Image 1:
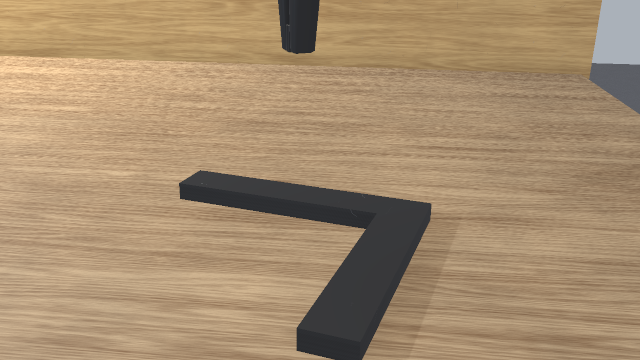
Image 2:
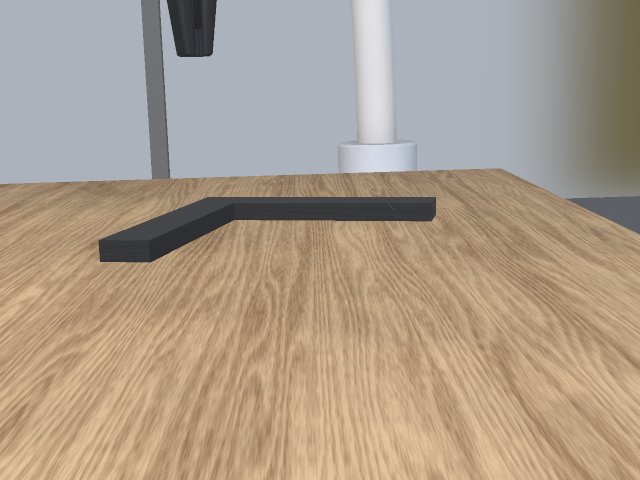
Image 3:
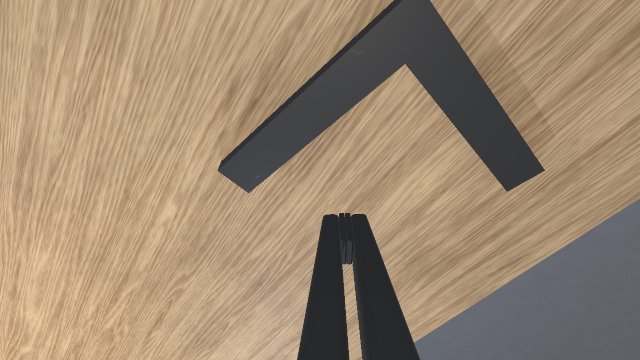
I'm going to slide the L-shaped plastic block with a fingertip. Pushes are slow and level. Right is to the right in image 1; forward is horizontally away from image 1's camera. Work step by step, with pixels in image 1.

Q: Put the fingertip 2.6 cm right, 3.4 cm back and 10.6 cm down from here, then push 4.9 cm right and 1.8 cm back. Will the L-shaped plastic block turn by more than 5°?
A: Center of mass: (327, 229)
Path: (338, 233) to (422, 247)
The line of the push goes through the center of mass.
That leaves almost no lever to turn it.
Answer: No.
